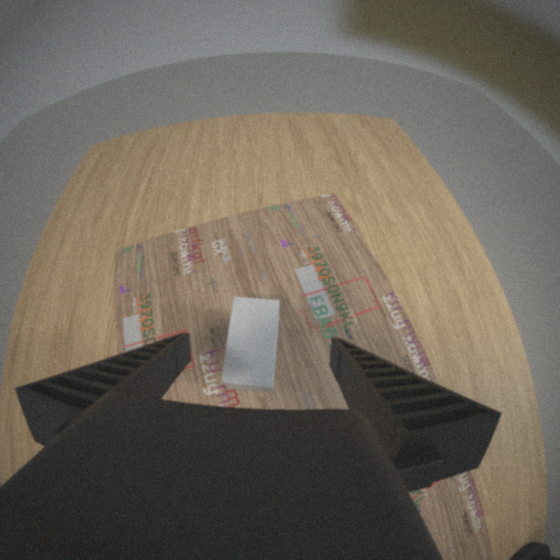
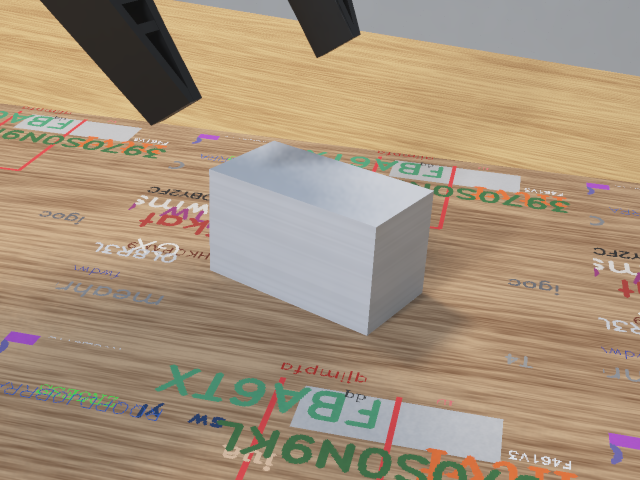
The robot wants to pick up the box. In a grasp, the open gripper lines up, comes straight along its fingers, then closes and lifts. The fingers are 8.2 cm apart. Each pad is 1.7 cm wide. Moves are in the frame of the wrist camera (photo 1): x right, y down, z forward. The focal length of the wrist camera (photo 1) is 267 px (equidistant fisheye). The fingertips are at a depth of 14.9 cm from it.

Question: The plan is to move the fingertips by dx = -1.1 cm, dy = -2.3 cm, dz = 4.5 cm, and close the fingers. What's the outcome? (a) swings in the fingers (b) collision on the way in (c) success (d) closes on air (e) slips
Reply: d

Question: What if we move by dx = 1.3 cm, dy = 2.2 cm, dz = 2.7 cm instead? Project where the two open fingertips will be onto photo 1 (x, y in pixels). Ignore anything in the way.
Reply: (222, 368) and (340, 370)

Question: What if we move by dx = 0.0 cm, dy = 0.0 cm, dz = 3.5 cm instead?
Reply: (206, 335) and (321, 338)
